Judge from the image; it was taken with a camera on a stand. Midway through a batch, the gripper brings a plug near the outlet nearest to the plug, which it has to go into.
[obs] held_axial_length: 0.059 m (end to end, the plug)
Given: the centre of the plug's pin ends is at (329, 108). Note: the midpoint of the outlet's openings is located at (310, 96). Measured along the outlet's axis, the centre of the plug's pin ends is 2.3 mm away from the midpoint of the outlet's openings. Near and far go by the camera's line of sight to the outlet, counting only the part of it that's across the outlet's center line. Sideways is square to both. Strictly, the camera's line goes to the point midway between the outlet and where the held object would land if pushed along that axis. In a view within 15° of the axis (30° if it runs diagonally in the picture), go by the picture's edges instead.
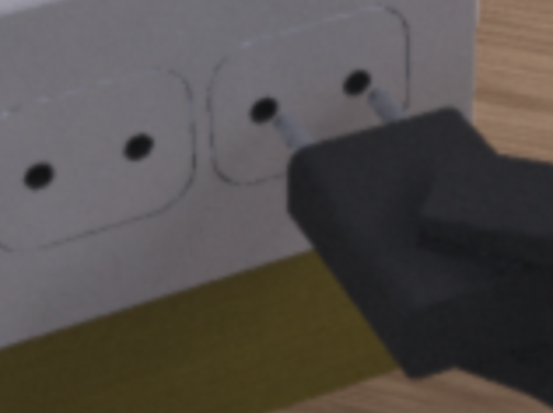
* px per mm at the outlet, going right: 5.4
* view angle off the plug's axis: 44.7°
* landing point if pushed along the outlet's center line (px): (324, 101)
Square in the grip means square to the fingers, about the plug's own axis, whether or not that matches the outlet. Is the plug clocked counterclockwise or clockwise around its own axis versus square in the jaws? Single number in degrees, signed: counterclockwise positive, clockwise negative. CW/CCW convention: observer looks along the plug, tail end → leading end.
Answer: 0.0
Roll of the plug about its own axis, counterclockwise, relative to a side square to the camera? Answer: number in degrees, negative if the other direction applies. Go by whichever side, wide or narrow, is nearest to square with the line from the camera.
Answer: -31.8
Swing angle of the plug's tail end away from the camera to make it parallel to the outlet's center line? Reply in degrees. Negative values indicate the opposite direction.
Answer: 0.0
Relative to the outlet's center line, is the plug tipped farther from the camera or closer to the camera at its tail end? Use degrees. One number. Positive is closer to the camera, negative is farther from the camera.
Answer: 0.0
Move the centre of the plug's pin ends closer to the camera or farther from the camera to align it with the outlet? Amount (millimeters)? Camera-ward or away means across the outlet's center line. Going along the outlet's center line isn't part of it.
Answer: closer, 3 mm
